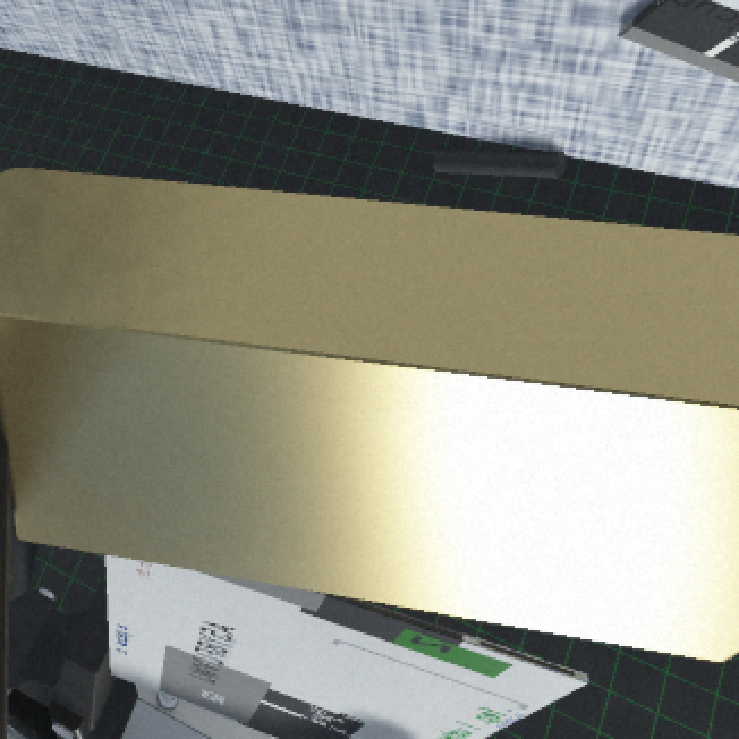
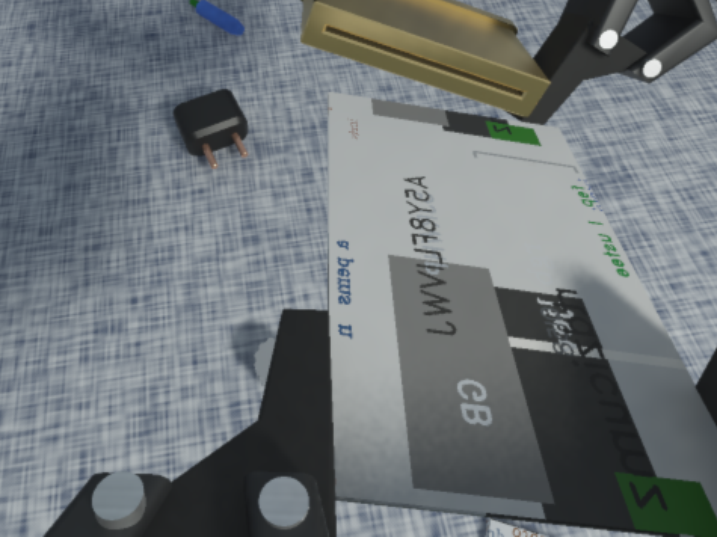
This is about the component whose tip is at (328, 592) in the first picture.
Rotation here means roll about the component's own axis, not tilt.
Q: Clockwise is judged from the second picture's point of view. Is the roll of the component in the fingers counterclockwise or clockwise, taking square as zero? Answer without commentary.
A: Clockwise
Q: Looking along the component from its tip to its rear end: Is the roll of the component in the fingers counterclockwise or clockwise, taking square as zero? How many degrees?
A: 8° counterclockwise
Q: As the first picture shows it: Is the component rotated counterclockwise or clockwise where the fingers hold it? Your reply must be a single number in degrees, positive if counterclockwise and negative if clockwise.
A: 8
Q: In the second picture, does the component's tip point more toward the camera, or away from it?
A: Away
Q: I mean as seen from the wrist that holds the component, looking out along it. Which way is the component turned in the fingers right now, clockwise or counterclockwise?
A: Clockwise
